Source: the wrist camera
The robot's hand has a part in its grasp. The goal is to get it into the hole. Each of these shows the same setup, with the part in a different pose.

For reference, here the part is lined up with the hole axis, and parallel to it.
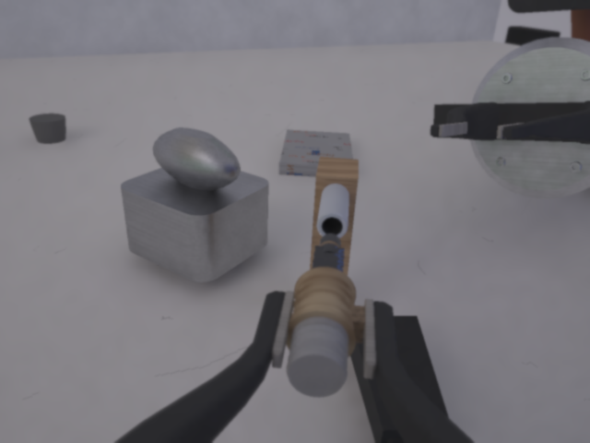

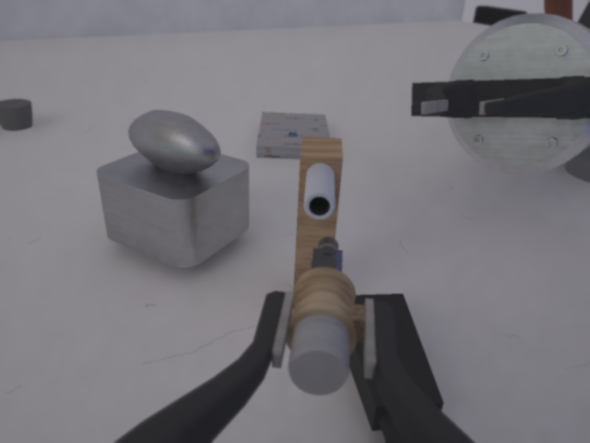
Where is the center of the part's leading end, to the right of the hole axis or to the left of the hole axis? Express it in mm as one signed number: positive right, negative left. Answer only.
2.6
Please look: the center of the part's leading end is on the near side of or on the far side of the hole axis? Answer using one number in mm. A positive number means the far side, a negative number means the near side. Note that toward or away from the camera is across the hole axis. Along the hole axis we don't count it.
6.7
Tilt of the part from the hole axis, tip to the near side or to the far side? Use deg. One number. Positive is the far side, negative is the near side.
3.8
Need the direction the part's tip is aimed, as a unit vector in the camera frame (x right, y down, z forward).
[0.09, -0.44, 0.90]

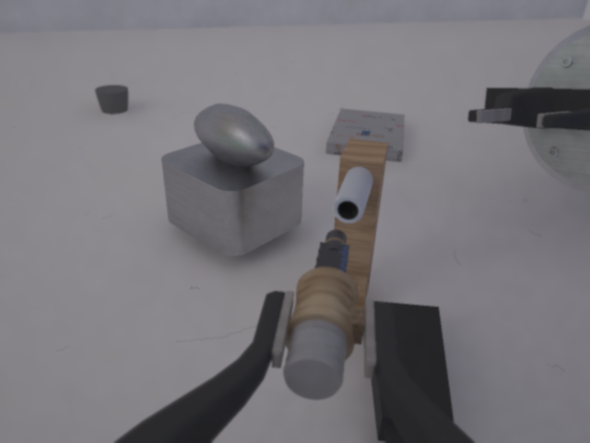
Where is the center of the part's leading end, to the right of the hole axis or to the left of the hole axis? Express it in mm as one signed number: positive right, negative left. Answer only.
-0.3
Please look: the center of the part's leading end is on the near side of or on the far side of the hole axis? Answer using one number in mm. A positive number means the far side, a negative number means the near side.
3.0
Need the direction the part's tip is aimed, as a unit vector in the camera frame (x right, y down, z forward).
[0.15, -0.51, 0.85]

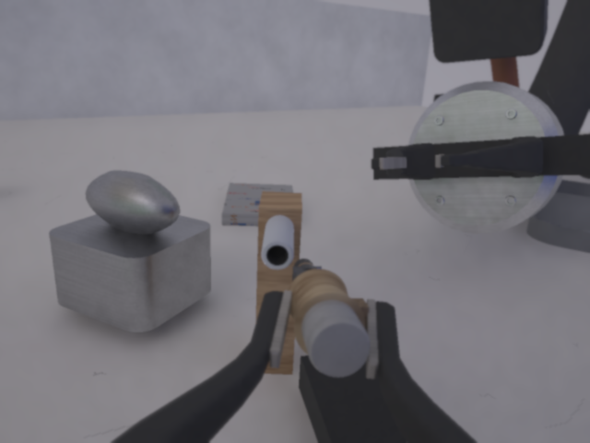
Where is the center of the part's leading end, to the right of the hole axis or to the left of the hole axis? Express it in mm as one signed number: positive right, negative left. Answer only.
7.6
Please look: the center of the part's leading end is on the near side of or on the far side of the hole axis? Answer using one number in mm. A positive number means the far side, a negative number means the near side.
3.5
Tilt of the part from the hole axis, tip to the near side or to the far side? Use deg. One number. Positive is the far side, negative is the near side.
7.8
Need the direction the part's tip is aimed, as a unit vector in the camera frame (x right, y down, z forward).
[-0.13, -0.22, 0.97]

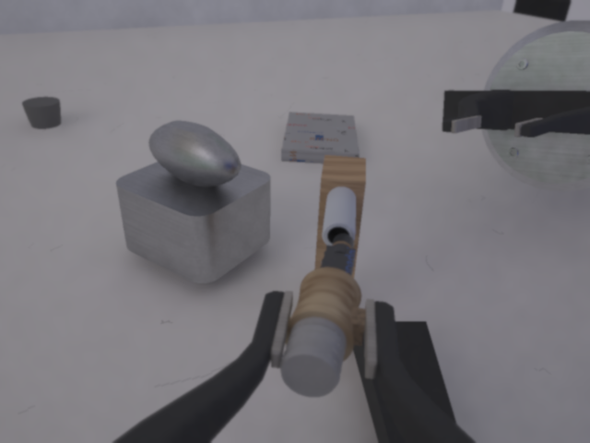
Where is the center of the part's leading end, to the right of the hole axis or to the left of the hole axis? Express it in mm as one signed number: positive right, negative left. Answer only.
1.6
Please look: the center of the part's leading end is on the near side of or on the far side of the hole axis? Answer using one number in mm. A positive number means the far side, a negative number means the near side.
1.3
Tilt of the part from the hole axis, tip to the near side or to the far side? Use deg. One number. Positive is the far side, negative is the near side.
2.5
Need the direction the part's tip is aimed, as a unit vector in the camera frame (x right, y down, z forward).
[0.20, -0.47, 0.86]

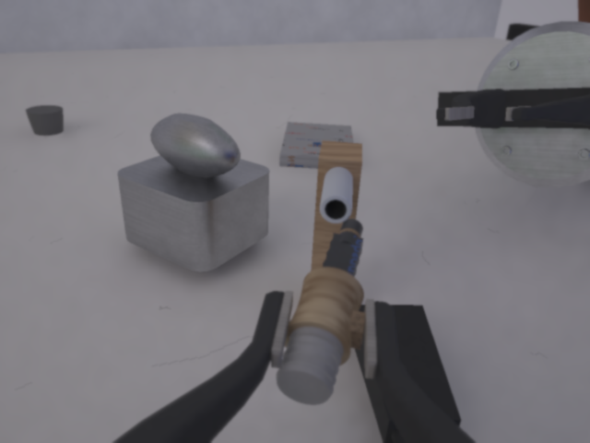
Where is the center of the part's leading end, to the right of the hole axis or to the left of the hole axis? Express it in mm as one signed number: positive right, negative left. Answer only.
5.0
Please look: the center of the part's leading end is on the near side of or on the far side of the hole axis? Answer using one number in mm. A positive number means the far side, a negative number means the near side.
1.2
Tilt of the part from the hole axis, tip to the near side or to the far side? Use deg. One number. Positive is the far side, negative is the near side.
-11.1
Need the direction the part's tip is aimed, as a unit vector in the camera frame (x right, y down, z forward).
[0.26, -0.61, 0.75]

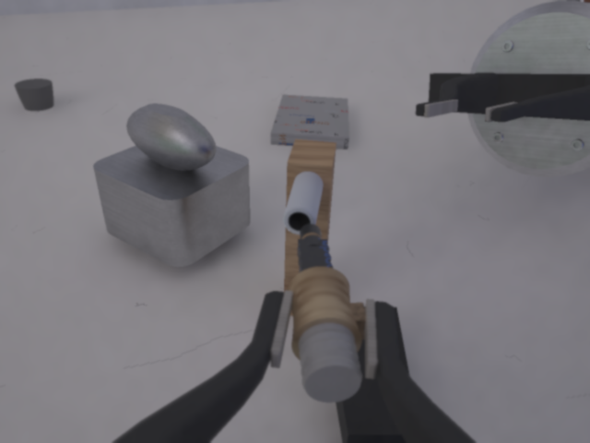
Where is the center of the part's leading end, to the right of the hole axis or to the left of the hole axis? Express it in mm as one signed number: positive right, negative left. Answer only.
3.7
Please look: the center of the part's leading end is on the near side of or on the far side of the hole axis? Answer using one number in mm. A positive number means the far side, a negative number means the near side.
1.5
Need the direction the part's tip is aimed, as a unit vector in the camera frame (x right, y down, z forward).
[-0.07, -0.56, 0.83]

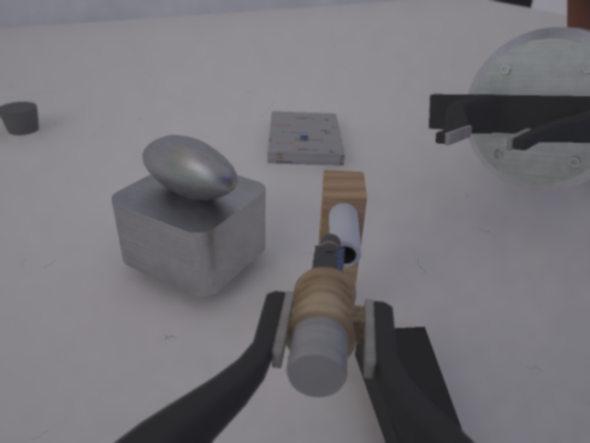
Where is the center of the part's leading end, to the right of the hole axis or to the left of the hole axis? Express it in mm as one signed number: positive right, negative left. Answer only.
-4.2
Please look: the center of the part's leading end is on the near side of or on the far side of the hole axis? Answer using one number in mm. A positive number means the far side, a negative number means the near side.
-5.8
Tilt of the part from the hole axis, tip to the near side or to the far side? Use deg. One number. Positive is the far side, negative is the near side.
5.1
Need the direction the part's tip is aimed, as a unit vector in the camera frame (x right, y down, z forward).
[0.10, -0.47, 0.88]
